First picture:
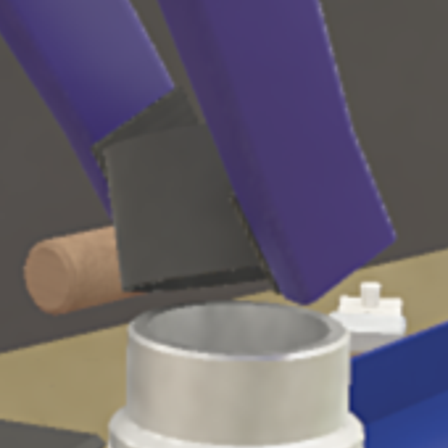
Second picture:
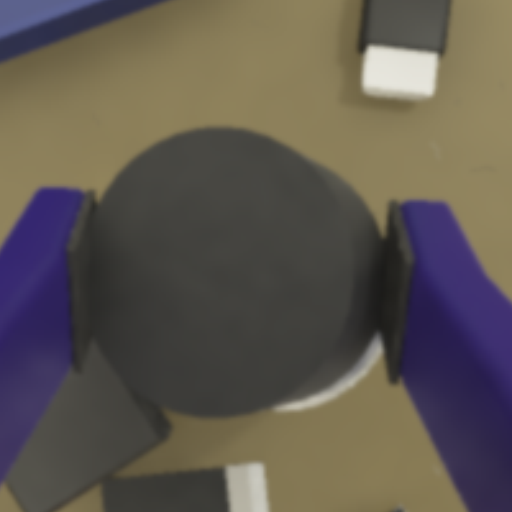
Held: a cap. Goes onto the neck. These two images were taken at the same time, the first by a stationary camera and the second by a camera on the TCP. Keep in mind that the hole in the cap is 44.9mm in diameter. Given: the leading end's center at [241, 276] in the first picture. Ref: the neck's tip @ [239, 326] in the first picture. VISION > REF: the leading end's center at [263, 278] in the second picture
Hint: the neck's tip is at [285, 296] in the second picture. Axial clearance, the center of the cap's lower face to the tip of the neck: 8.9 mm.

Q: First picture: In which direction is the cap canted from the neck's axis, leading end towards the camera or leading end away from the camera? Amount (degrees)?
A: Towards, 17°
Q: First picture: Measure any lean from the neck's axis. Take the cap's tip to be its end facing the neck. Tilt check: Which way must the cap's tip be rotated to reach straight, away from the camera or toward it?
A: The tip must be rotated 17° away from the camera.
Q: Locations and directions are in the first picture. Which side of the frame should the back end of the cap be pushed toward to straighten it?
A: Right
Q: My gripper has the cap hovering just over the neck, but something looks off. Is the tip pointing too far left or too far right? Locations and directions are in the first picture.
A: Too far right.
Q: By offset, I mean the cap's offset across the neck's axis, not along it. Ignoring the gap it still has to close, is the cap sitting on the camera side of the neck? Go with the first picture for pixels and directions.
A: No
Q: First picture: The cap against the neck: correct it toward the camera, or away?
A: toward the camera
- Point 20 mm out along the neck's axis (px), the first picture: [241, 227]
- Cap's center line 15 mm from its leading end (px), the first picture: [231, 201]
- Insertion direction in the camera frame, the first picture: [-0.03, 0.99, 0.14]
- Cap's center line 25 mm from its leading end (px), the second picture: [217, 272]
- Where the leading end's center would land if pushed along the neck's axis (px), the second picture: [262, 278]
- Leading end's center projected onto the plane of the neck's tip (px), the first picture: [240, 319]
